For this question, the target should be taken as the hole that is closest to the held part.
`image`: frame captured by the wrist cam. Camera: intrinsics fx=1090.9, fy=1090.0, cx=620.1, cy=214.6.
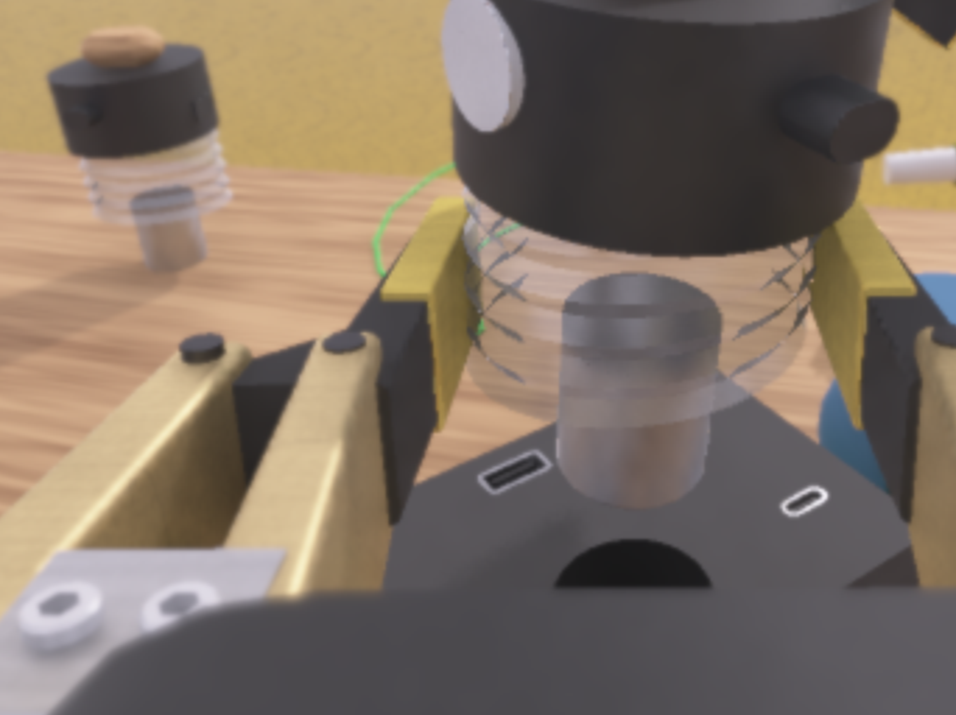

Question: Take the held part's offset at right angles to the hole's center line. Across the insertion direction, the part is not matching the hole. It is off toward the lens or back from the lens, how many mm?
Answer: Back from the lens, 6.3 mm.
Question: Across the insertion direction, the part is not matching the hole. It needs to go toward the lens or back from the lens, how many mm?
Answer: Toward the lens, 6.3 mm.
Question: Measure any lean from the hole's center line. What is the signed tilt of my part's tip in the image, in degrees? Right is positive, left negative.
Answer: -5°
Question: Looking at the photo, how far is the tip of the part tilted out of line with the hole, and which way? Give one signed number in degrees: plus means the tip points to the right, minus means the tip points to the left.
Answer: -5°
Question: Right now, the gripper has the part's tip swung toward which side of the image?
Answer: Left
